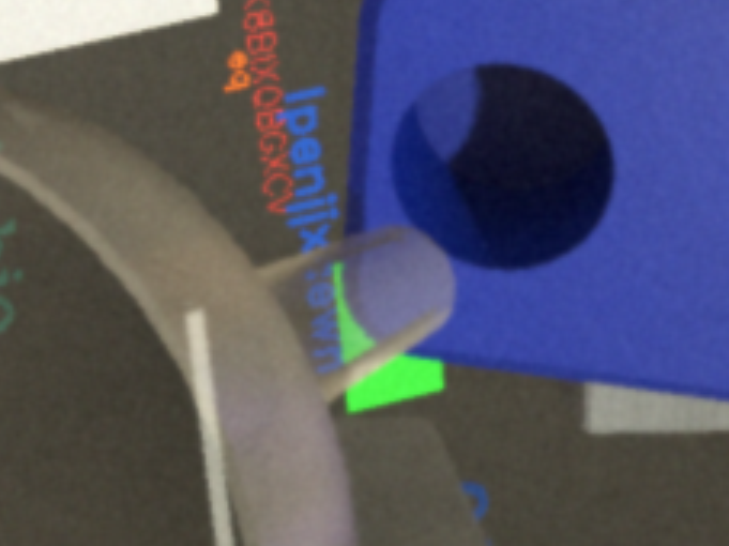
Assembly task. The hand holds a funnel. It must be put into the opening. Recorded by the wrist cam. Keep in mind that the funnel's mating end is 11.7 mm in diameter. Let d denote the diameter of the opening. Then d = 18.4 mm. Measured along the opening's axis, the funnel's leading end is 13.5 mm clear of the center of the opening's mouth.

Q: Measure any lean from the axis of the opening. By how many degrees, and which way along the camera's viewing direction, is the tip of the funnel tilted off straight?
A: 3° away from the camera
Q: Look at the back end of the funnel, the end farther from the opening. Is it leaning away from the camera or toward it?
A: Toward it
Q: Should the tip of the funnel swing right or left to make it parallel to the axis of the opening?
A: Left
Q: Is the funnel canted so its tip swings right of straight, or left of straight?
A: Right
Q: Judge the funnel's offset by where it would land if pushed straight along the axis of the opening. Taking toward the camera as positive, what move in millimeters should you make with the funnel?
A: 7.2 mm
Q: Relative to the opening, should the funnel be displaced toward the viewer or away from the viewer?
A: Toward the viewer
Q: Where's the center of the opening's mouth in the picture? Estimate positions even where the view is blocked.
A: [501, 167]
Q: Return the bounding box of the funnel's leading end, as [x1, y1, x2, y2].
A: [345, 225, 455, 338]
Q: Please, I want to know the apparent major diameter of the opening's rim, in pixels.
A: 225 px
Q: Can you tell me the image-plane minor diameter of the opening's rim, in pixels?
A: 205 px
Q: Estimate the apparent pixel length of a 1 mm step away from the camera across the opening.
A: 11.2
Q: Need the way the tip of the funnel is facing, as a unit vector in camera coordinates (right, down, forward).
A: [0.59, -0.08, 0.81]
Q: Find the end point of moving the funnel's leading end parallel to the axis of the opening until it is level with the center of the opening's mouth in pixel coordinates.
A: [414, 229]
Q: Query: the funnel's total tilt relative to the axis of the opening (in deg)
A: 19°
